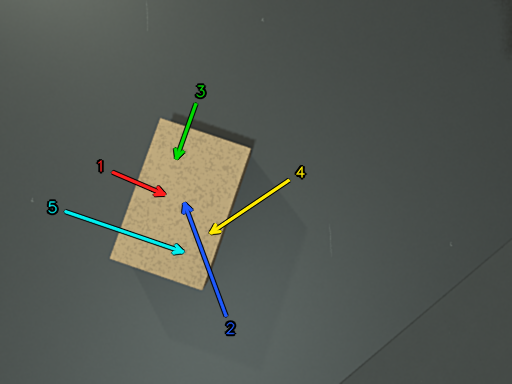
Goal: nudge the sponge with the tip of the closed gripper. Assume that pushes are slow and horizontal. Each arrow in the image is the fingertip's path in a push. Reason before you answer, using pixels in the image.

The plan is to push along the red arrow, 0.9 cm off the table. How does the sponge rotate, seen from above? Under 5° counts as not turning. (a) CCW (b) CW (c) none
Center of mass: (185, 203)
Path: (113, 172) to (163, 194)
The line of the push goes through the center of mass.
That leaves almost no lever to turn it.
Answer: c
